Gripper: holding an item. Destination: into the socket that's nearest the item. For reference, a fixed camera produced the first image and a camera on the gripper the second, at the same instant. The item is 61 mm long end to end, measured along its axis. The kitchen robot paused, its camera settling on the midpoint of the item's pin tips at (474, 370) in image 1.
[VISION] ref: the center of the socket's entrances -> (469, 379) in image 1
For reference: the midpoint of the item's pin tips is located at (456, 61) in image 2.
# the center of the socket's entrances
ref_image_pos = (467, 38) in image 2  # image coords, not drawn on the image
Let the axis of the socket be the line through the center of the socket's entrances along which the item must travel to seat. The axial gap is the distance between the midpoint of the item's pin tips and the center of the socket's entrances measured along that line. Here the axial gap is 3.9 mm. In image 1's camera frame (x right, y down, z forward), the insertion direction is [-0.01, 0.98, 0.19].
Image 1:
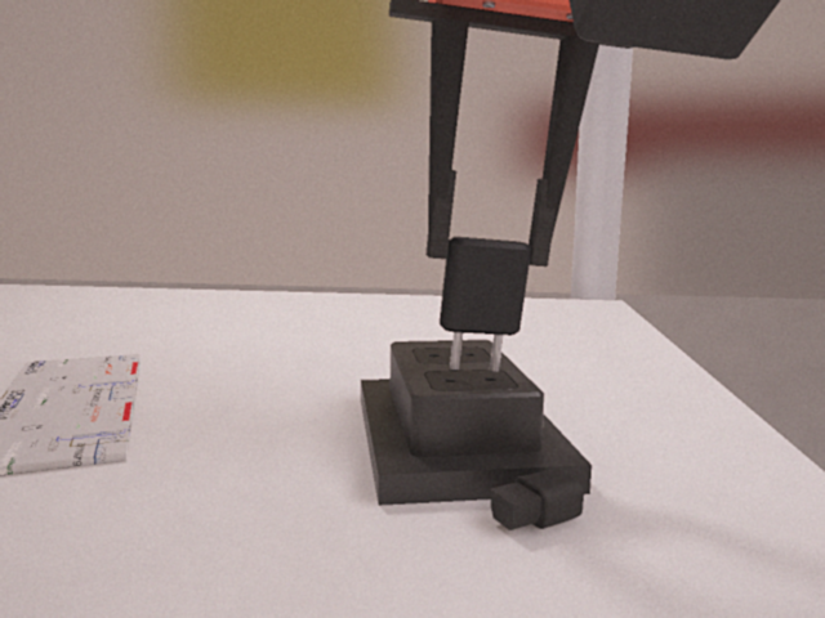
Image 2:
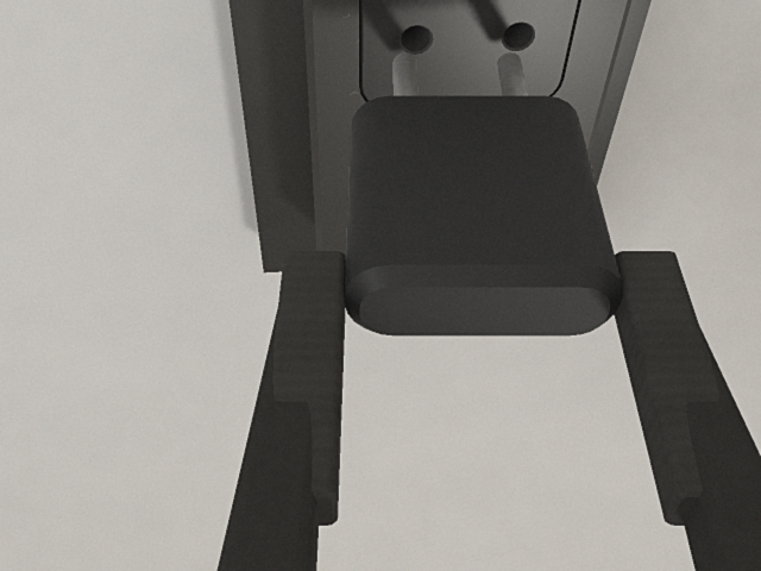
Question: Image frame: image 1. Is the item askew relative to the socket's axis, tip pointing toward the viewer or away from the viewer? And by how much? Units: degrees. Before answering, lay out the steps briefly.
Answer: If it were straight, the item would be seen about 74° from end-on
It's seen about 72° from end-on
Its back end leans 74 - 72 = 2° toward the viewer, so its tip points away from the viewer
=> Away, 2°
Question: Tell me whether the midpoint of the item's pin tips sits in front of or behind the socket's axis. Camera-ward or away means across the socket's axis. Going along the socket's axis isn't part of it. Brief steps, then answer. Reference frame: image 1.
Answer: Image 1: tip at (474, 370), socket at (469, 379)
Image 2: tip at (456, 61), socket at (467, 38)
Let g be the gap along the axis, d the offset away from image 1's camera, and s the offset to the right in image 1
s ≈ 1.8 mm
In image 1 it looks 4.5 mm out along the axis: 0.96 g + 0.29 d = 4.5
In image 2 it looks 3.4 mm out along the axis: 0.58 g + 0.7 d - 0.41 s = 3.4
Solving: g = 3.9 mm, d = 2.7 mm
=> Behind
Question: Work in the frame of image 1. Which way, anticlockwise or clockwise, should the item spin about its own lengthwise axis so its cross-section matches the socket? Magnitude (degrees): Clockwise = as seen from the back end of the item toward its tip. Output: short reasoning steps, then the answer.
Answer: Across its tip, its midline runs from (449, 369) to (498, 371)
Matched to the socket, that would run from (449, 368) to (498, 371)
So it's rolled about 1° anticlockwise
=> Clockwise, 1°
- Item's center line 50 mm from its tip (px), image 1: (487, 264)
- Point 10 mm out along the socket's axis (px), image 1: (470, 358)
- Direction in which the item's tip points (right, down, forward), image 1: [-0.10, 0.97, 0.23]
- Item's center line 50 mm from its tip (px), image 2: (478, 255)
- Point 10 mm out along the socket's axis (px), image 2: (475, 71)
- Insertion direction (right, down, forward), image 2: [-0.08, -0.77, 0.64]
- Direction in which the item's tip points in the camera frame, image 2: [0.00, -0.73, 0.68]
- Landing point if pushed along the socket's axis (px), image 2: (454, 48)
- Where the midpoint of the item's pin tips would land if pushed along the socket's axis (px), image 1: (473, 378)
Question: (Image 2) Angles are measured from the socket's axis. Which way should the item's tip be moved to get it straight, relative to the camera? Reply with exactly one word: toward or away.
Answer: toward
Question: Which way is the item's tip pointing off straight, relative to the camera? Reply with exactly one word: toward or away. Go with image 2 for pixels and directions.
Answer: away
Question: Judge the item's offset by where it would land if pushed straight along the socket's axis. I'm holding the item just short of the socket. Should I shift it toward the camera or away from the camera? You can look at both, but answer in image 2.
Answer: I should shift it toward the camera.
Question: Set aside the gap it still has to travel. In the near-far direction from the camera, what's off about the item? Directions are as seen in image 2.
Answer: It's too far from the camera.
